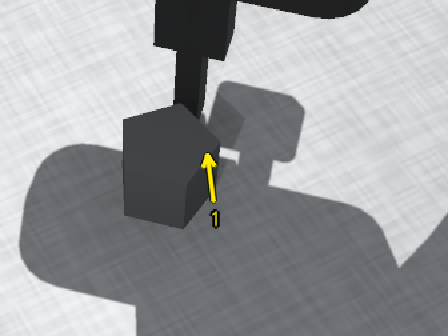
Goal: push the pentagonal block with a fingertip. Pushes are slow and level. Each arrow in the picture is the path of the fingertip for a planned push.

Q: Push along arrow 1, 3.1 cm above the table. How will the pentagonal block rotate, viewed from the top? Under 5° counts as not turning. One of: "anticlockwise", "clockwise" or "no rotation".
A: anticlockwise
